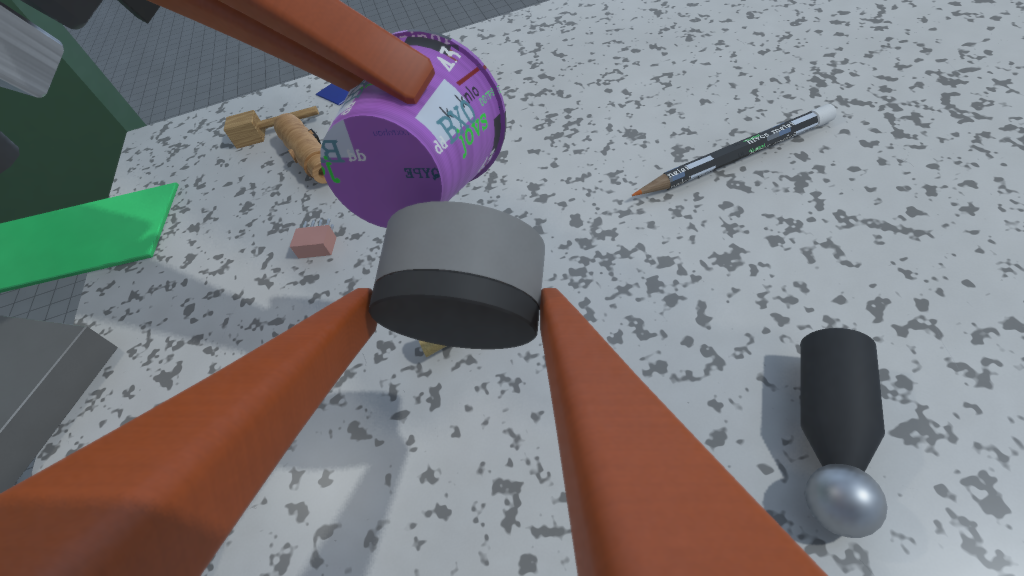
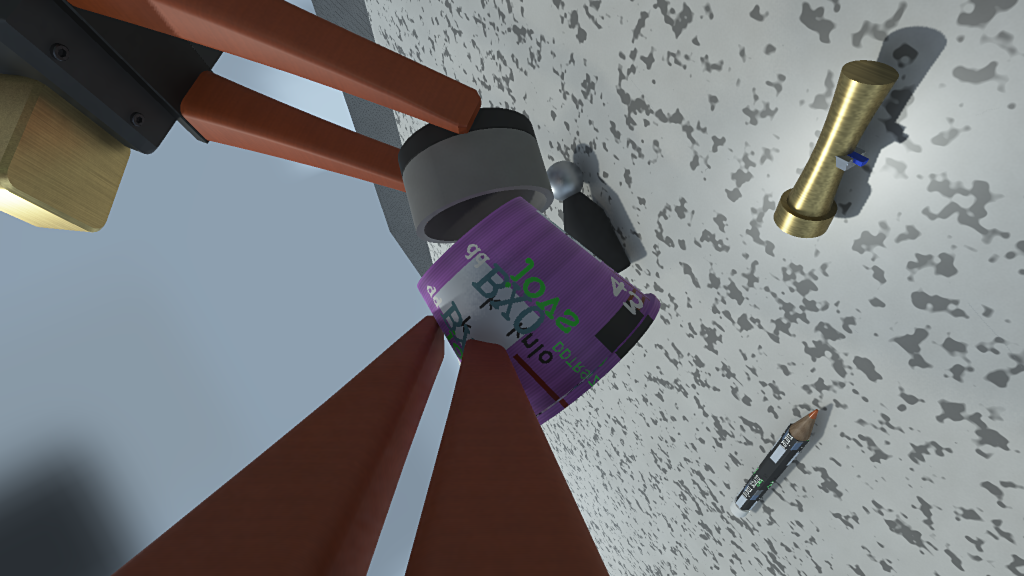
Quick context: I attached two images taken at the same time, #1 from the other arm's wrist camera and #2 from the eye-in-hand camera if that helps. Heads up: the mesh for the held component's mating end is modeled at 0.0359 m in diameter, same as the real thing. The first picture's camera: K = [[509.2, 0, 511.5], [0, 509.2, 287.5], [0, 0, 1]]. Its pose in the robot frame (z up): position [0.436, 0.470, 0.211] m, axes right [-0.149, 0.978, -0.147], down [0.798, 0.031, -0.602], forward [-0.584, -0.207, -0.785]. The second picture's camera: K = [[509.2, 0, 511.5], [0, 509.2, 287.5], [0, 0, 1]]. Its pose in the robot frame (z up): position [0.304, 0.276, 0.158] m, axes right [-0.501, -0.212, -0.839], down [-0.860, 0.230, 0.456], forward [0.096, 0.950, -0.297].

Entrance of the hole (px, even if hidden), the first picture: (466, 242)
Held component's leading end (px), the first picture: (380, 177)
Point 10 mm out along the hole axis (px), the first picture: (471, 212)
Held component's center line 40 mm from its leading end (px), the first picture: (426, 118)
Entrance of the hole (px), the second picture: (486, 217)
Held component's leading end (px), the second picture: (470, 243)
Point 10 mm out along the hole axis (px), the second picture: (494, 246)
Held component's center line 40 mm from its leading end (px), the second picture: (569, 358)
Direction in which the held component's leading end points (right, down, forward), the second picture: [-0.65, -0.76, 0.01]
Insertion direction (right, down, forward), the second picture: [-0.27, -0.95, 0.17]
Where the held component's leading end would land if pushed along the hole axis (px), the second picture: (456, 193)
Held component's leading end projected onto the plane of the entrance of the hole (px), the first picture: (370, 221)
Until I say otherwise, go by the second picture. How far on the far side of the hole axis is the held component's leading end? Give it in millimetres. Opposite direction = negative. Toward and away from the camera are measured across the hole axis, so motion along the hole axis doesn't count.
-26.2
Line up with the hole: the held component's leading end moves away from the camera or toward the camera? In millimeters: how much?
Away, 26.2 mm
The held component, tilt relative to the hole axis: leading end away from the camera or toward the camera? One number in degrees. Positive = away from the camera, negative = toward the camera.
-8
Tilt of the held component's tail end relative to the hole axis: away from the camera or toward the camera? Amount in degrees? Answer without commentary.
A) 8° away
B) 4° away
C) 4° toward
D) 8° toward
A
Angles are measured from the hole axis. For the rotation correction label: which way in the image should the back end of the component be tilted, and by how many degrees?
Left, 25°
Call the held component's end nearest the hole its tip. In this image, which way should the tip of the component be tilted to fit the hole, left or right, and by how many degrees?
Right, 25 degrees
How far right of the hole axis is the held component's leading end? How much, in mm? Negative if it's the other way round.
-6.4
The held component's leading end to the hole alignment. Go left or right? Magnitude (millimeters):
Right, 6.4 mm
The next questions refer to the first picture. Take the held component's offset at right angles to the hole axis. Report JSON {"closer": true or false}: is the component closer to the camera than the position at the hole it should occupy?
{"closer": true}
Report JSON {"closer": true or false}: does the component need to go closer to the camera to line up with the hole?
{"closer": false}
